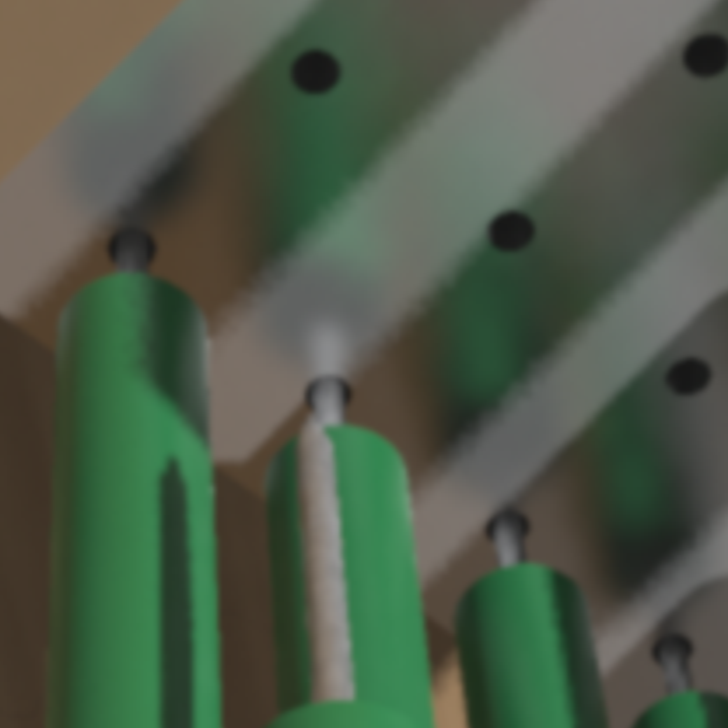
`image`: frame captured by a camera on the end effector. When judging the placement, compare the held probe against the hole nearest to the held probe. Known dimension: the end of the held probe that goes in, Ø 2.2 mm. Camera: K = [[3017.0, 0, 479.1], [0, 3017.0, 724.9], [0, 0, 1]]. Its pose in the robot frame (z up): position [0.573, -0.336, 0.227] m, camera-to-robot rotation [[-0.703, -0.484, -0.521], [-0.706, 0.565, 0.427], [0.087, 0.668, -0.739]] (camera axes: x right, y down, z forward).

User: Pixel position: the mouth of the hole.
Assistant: (315, 72)
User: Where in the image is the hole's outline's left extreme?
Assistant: (290, 74)
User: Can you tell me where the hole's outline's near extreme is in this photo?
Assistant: (313, 49)
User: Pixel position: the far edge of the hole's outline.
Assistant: (317, 94)
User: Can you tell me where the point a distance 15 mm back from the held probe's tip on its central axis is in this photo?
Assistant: (323, 577)
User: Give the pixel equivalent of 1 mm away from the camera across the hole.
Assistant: 13.0
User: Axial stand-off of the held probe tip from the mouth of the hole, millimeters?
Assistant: 39 mm
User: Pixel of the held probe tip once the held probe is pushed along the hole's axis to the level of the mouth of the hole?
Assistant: (284, 74)
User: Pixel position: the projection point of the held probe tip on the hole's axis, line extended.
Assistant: (347, 412)
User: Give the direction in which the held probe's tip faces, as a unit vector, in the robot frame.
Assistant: [0.00, 0.00, -1.00]
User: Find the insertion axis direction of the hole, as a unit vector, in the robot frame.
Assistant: [0.00, 0.00, -1.00]
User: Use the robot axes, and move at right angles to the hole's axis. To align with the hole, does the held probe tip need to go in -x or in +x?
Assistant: -x
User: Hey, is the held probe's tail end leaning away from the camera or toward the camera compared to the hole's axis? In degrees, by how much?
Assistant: 0°
